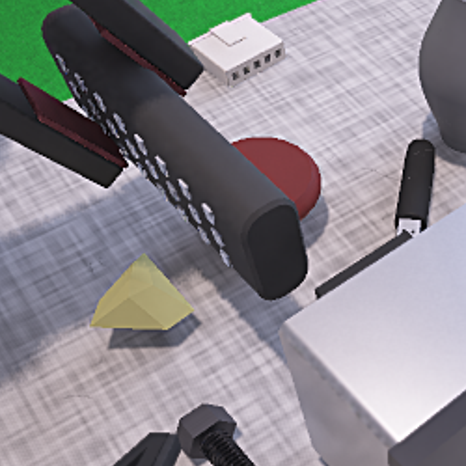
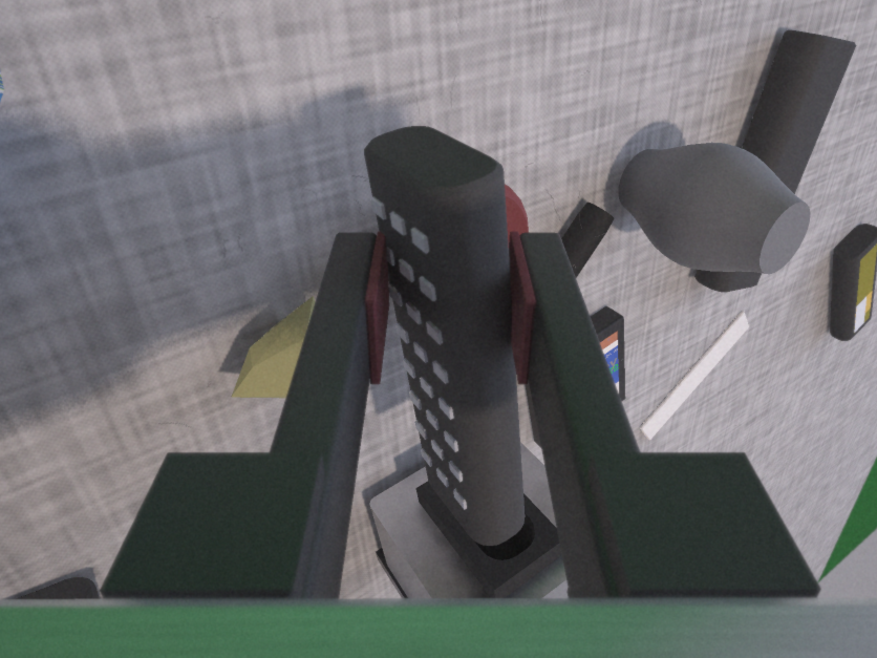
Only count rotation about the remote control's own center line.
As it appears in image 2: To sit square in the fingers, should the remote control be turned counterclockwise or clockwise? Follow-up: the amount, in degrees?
Clockwise, 32°
